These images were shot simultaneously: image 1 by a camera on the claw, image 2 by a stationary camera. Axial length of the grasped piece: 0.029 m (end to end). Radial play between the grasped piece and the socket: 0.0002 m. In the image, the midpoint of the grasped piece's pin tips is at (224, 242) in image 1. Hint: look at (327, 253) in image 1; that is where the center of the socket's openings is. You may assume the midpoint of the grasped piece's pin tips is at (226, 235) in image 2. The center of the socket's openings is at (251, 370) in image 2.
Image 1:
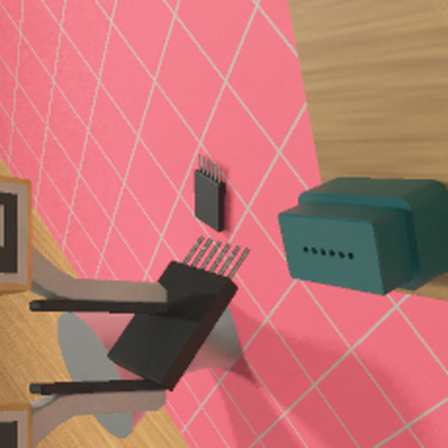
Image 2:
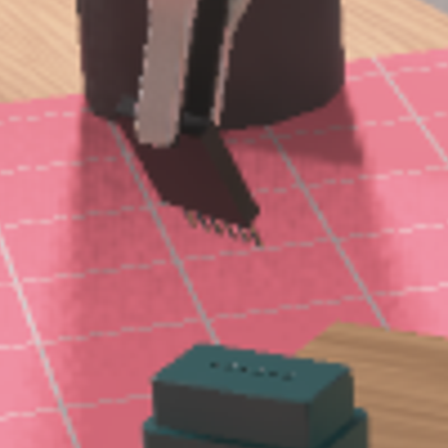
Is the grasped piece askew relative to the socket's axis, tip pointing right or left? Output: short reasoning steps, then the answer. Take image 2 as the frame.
Tip at (226, 235)
20 mm back along its center line: (183, 155)
If it were straight, that would be at (218, 111)
The difference has a component of 37.1 px left
At about 6.77 px/mm, that's 37.1 / 6.77 = 5.5 mm
Its back end leans asin(5.5 / 20) = 16° that way, so its tip points right
=> Right
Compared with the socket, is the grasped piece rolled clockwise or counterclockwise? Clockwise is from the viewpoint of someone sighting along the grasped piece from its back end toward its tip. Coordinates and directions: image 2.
Clockwise
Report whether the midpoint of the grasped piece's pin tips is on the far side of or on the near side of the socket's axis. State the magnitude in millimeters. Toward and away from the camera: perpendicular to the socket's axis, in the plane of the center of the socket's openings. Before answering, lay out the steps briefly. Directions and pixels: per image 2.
Image 2: tip at (226, 235), socket at (251, 370)
Image 1: tip at (224, 242), socket at (327, 253)
Let g be the gap along the axis, d the offset away from image 2's camera, and s the offset to the right in image 2
s ≈ -2.3 mm
In image 2 it looks 20.7 mm out along the axis: 0.92 g + 0.4 d = 20.7
In image 1 it looks -10.2 mm across the axis (down is positive): -0.99 d - 0.14 s = -10.2
Solving: g = 17.9 mm, d = 10.6 mm
=> Far side, 10.6 mm
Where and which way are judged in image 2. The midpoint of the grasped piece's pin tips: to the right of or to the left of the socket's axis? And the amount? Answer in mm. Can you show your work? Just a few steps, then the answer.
Tip at (226, 235), socket at (251, 370)
Gap along the axis ≈ 17.9 mm
Pushed straight in, it lands at (234, 344)
Its miss has a component of 15.1 px left
Scale that way ≈ 6.64 px/mm
Offset = 15.1 / 6.64 = 2.3 mm
=> Left, 2.3 mm
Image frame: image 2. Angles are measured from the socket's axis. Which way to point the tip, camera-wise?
Toward the camera.
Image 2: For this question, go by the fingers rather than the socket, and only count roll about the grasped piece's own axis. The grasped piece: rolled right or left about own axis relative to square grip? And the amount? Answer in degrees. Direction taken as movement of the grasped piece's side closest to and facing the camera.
Left, 29 deg
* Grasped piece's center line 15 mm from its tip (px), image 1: (181, 308)
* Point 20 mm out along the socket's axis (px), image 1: (249, 291)
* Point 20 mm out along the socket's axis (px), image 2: (242, 247)
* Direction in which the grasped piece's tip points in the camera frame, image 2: [0.23, 0.65, 0.73]
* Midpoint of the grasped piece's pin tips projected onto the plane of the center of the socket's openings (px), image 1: (294, 212)
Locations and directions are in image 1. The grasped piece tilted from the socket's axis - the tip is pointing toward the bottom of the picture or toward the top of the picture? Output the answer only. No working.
Up
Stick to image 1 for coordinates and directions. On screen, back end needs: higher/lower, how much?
Higher, 30°
